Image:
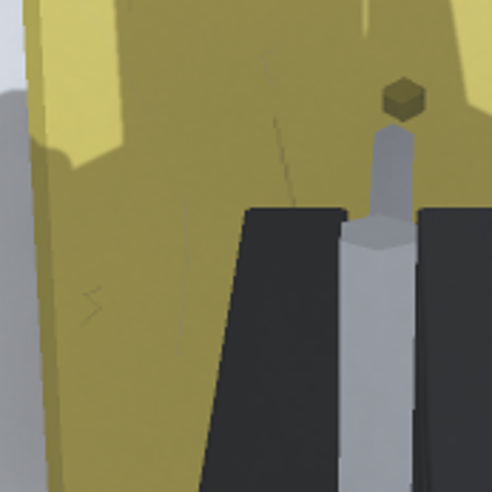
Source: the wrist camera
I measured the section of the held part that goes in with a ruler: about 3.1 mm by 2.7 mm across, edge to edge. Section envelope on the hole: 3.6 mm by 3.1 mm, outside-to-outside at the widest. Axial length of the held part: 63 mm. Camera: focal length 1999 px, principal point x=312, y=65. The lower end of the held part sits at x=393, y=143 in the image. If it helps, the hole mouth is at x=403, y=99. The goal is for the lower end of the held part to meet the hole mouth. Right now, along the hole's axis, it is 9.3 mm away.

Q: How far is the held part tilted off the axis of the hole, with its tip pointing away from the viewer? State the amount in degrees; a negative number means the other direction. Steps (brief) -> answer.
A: If it were straight, the held part would be seen about 22° from end-on
It's seen about 22° from end-on
Its rear end leans 22 - 22 = 0°
Answer: 0
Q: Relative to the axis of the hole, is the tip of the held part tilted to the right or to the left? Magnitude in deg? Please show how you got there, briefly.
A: Tip at x=393, y=143
30 mm back along its center line: x=386, y=350
If it were straight, that would be at x=414, y=350
The difference has a component of 28.0 px to the left
At about 18.34 px/mm, that's 28.0 / 18.34 = 1.5 mm
Its rear end leans asin(1.5 / 30) = 3° that way, so its tip points to the right
Answer: right, 3°
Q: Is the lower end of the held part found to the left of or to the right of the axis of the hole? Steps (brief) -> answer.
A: Tip at x=393, y=143, hole at x=403, y=99
Gap along the axis ≈ 9.3 mm
Pushed straight in, it lands at x=388, y=95
Its miss has a component of 14.6 px to the left
Scale that way ≈ 13.71 px/mm
Offset = 14.6 / 13.71 = 1.1 mm
Answer: left
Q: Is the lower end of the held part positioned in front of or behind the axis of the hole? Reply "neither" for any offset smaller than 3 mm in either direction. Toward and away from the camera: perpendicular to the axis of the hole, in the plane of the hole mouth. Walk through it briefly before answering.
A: Tip at x=393, y=143, hole at x=403, y=99
Gap along the axis ≈ 9.3 mm
Pushed straight in, it lands at x=388, y=95
Its miss has a component of 6.1 px toward the viewer
Scale that way ≈ 12.79 px/mm
Offset = 6.1 / 12.79 = 0.5 mm
Answer: neither
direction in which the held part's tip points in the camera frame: [0.05, -0.34, 0.94]
